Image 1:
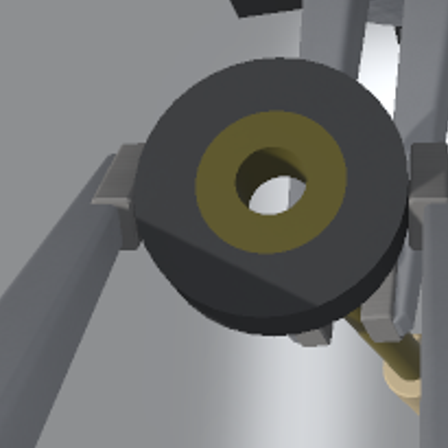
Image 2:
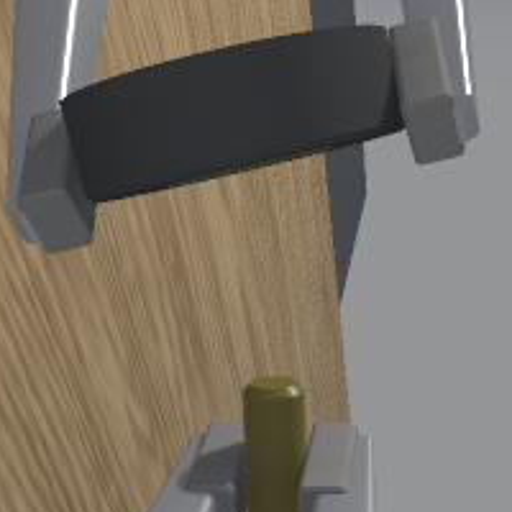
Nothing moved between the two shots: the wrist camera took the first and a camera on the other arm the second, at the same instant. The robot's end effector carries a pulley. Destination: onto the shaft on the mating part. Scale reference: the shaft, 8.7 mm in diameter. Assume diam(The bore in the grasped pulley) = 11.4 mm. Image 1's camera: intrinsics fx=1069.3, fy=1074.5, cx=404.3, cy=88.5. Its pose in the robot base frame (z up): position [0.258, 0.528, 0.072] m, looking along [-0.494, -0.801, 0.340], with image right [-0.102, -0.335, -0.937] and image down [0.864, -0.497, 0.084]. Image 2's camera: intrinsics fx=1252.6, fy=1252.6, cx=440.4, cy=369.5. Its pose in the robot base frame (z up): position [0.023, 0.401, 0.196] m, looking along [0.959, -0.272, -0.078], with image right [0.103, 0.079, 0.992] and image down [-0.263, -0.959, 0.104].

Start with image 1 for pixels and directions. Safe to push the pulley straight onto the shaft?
Not yet. Swing the pulley's tail end 14° to the left and 6° toward the top of the picture, pivoting on its leading end. Move the pulley 2.3 mm to the left and 1.1 mm toward the top of the picture. Then guide it straight on.
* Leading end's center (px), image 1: [282, 208]
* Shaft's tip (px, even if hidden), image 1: [326, 267]
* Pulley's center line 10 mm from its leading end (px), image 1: [273, 187]
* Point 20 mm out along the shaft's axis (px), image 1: [289, 226]
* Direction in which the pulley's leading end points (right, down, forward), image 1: [0.03, 0.44, 0.90]
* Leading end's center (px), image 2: [251, 166]
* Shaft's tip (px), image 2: [273, 382]
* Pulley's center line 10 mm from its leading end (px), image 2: [231, 91]
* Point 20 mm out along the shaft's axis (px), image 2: [269, 239]
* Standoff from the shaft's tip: 29.6 mm
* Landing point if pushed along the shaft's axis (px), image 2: [258, 380]
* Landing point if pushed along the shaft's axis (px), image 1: [337, 271]
